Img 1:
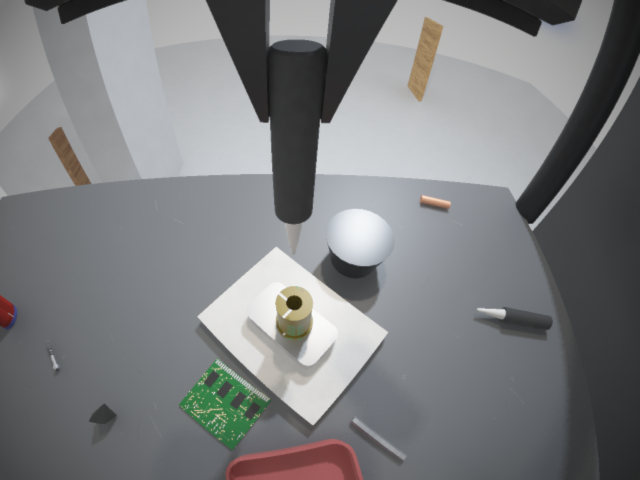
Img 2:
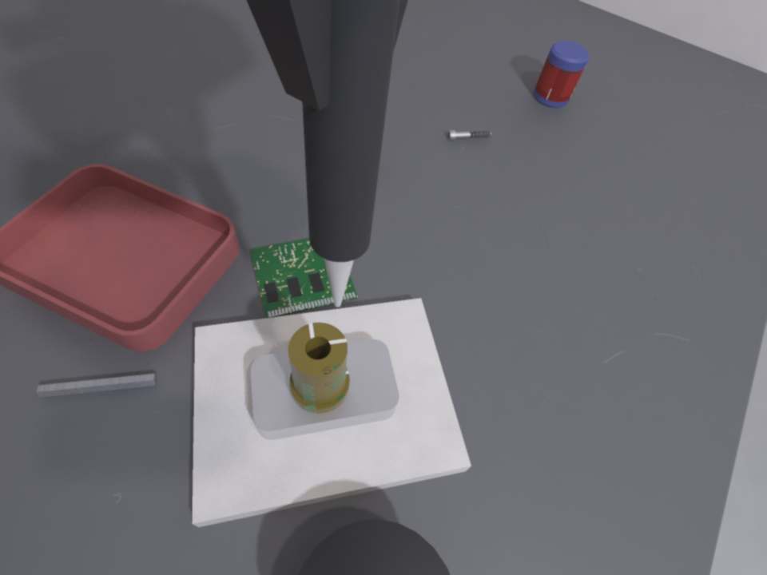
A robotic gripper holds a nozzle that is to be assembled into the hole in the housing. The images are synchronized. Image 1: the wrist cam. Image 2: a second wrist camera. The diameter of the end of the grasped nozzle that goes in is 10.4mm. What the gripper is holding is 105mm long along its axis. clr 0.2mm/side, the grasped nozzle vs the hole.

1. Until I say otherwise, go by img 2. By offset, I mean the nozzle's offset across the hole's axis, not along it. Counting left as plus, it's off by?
-7.5 mm

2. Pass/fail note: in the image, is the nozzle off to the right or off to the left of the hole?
Off to the right

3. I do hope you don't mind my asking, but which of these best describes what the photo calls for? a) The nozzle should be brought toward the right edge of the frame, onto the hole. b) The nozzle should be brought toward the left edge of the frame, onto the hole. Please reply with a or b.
b

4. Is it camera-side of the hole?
Yes.

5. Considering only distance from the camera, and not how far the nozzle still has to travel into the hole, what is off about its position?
It is too close to the camera

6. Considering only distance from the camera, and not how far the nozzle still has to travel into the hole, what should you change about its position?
Move it farther from the camera
